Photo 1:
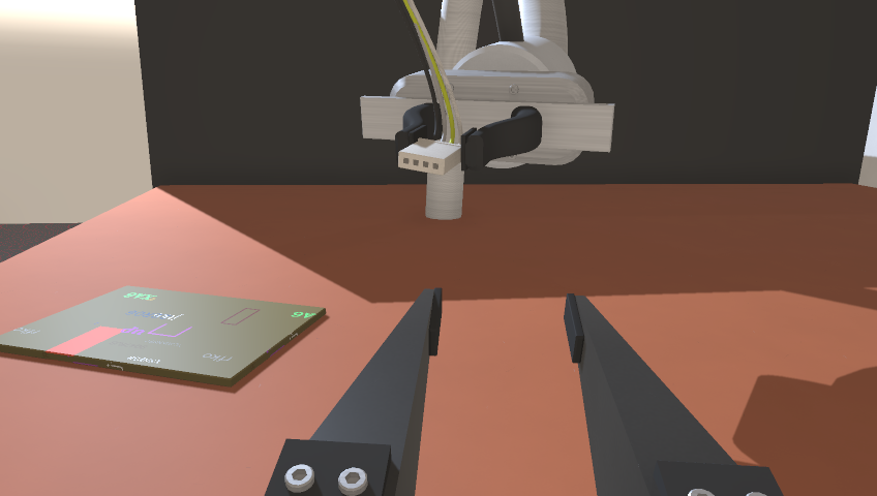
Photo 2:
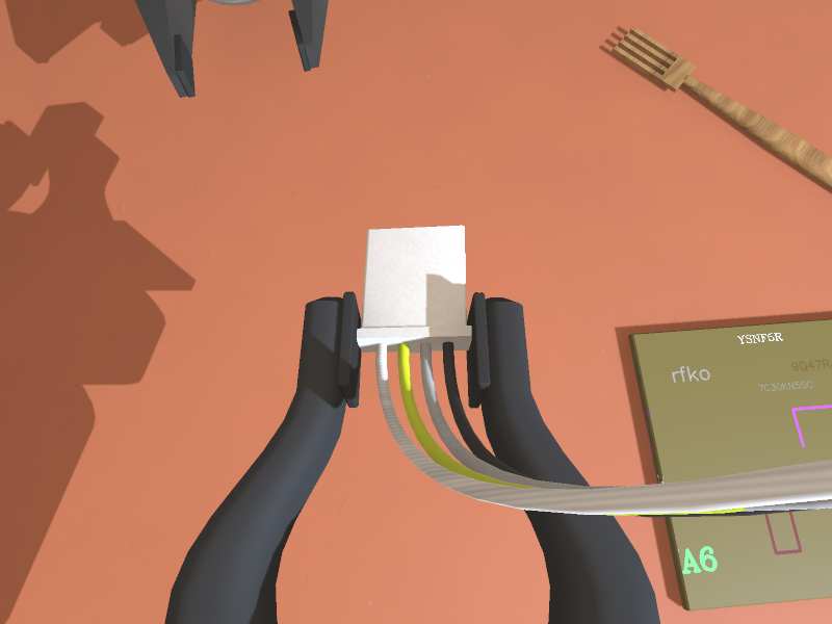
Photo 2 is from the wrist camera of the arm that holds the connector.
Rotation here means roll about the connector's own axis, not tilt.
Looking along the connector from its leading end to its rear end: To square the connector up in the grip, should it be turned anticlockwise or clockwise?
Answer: Anticlockwise

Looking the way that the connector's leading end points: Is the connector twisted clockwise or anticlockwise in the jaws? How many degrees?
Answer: Anticlockwise, 6.0°

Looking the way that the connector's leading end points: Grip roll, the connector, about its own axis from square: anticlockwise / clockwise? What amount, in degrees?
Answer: Anticlockwise, 6.0°

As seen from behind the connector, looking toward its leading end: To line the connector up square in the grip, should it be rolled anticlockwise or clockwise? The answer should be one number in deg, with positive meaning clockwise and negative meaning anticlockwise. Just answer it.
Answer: +6.0
